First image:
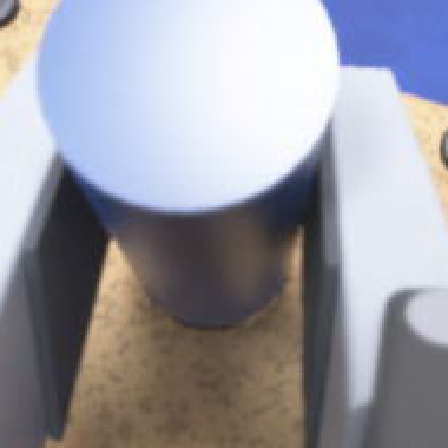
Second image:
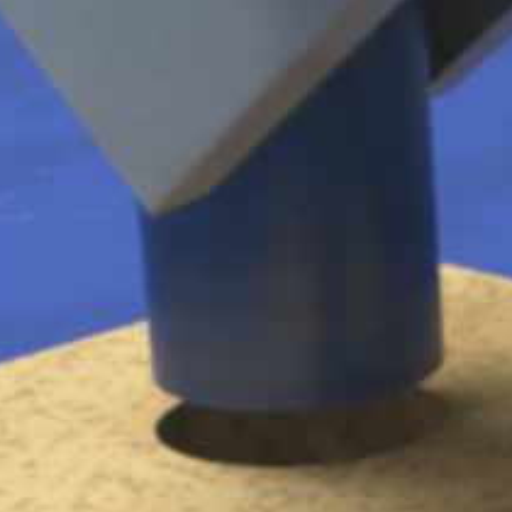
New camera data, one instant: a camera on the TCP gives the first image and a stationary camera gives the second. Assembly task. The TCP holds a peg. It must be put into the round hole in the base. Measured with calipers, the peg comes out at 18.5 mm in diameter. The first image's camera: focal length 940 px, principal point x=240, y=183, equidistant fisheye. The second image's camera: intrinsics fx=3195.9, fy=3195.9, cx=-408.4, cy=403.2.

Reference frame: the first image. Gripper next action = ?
It's lined up and straight, so guide it straight in.
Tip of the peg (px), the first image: x=212, y=246
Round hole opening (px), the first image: x=213, y=252
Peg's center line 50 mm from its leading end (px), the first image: x=187, y=77
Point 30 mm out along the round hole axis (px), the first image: x=202, y=181
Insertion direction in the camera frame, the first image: [0.00, 0.28, 0.96]
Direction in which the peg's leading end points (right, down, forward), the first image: [0.00, 0.28, 0.96]
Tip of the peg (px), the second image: x=296, y=364
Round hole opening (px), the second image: x=300, y=419
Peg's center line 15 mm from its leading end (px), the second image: x=280, y=137
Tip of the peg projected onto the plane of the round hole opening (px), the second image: x=300, y=419
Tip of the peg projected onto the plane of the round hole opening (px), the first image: x=213, y=252
